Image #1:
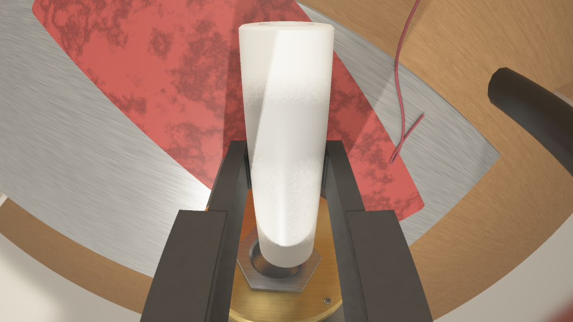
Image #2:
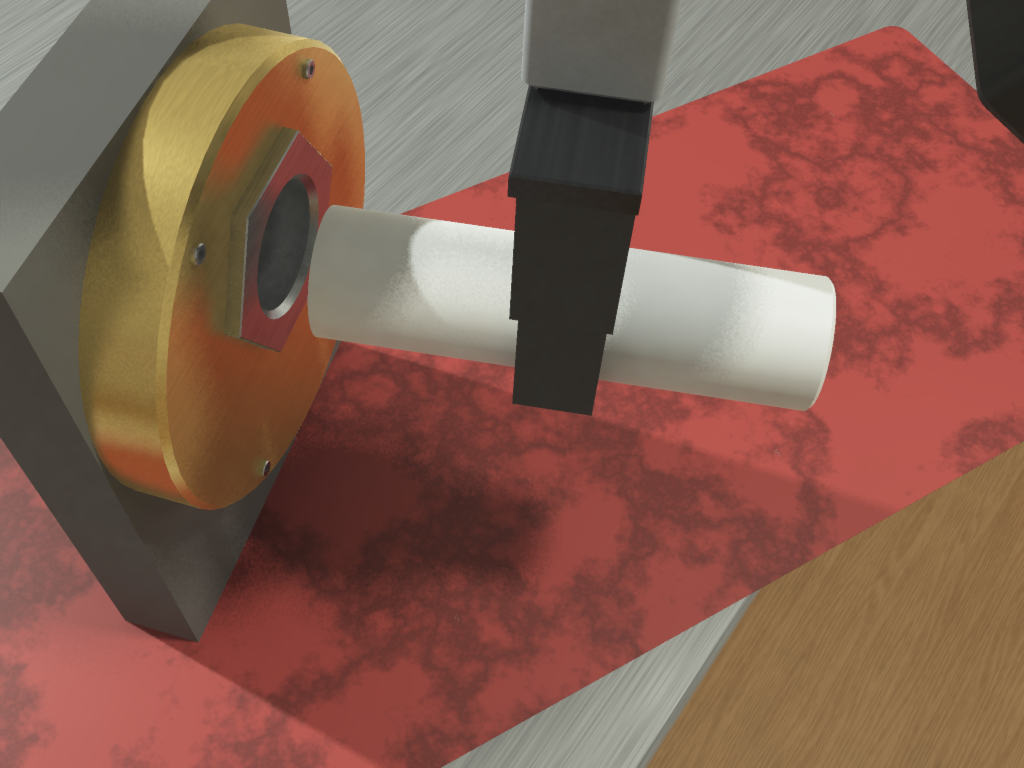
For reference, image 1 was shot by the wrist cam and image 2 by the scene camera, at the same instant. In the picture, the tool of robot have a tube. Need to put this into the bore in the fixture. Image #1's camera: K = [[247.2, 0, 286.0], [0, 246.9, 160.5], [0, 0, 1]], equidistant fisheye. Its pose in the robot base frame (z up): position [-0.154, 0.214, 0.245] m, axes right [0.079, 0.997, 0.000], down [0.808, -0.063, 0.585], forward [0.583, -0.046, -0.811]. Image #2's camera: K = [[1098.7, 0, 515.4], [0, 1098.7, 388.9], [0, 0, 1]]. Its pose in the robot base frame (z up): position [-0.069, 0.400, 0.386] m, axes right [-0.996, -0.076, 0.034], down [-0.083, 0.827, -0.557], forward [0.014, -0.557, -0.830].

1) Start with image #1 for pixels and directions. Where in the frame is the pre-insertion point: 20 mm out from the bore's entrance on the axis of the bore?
(280, 239)
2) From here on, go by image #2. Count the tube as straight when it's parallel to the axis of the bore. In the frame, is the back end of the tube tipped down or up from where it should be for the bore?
up
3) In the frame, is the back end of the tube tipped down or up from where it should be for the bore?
up
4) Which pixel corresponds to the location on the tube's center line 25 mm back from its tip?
(412, 284)
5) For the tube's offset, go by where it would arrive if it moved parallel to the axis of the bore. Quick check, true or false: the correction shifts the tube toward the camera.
False
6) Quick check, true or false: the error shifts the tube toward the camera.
True
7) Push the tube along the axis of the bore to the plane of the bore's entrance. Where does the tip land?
(283, 260)
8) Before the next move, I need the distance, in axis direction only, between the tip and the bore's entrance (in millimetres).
13.2
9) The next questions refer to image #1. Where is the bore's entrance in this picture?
(277, 254)
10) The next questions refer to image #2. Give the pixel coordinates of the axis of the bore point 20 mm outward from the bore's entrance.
(354, 263)
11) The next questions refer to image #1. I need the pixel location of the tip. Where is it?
(286, 244)
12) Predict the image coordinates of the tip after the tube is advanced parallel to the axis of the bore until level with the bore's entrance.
(284, 254)
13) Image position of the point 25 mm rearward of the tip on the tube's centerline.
(286, 222)
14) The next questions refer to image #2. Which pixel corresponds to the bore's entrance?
(289, 247)
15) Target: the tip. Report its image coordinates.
(326, 271)
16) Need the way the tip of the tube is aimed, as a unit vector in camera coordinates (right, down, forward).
[-0.99, -0.15, 0.05]
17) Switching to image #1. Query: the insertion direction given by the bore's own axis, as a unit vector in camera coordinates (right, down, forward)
[-0.13, 0.80, 0.58]
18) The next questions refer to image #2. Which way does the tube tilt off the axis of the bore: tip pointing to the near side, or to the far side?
Near side
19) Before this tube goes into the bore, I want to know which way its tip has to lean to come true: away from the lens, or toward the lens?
Away from the lens
